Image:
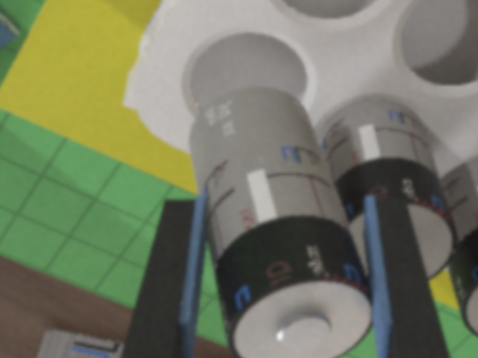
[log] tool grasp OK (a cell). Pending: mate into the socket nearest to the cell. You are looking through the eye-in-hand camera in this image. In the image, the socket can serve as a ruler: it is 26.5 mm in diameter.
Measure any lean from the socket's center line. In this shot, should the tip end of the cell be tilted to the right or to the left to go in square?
It should be tilted to the right.
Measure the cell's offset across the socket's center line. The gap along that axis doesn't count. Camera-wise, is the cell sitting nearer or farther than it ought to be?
farther
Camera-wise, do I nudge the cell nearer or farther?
nearer
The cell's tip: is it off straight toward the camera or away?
Toward, by 6.0°.
